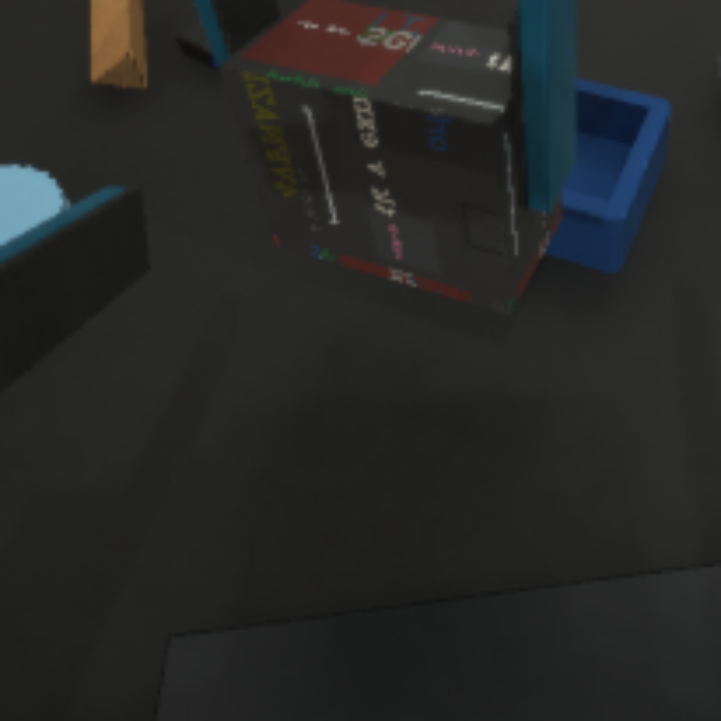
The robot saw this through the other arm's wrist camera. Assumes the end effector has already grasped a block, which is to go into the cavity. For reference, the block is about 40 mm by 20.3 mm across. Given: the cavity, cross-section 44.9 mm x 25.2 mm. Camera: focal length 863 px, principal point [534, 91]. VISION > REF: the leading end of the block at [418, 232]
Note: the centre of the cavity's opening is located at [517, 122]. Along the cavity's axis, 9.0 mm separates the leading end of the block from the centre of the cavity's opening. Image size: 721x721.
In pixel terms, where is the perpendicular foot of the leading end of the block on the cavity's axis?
[516, 86]
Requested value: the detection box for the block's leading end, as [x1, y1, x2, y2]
[273, 165, 562, 315]
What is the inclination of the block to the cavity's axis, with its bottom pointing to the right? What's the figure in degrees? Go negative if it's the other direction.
0
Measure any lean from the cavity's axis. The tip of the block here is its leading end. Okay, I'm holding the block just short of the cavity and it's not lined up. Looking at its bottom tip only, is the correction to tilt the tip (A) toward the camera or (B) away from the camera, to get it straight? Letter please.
B
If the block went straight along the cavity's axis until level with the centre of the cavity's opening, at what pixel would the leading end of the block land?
[425, 267]
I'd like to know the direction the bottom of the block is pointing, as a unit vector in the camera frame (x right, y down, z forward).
[0.05, 0.82, 0.58]
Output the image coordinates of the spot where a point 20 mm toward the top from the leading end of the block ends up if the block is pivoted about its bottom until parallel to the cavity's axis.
[401, 142]
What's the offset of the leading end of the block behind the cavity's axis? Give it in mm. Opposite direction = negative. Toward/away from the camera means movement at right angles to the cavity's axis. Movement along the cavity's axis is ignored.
-31
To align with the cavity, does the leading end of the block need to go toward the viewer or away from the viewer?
away
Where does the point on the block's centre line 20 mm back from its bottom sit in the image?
[401, 130]
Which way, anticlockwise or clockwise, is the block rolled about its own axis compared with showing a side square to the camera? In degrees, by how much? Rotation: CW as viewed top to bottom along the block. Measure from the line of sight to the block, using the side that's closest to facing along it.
35 deg clockwise
